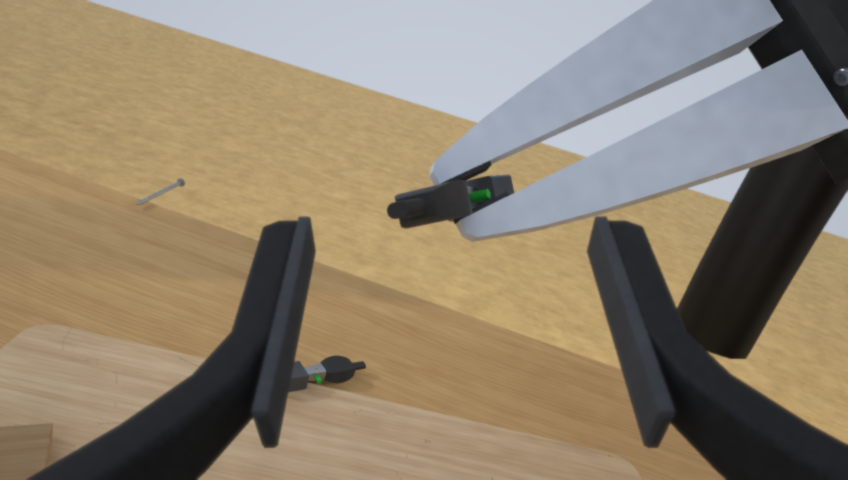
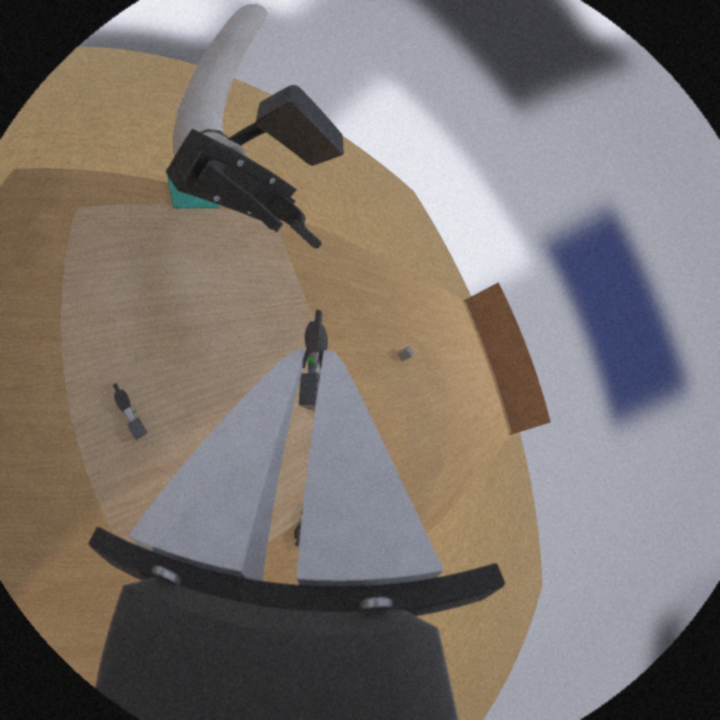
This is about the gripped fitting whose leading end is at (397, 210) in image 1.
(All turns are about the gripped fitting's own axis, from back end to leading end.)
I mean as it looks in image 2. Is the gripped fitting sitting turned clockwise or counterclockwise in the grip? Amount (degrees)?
counterclockwise, 19°

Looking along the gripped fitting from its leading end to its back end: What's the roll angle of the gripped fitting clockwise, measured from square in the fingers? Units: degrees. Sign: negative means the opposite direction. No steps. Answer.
19

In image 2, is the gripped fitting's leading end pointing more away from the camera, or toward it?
away

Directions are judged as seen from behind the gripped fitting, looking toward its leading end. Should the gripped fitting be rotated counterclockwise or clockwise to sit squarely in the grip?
clockwise
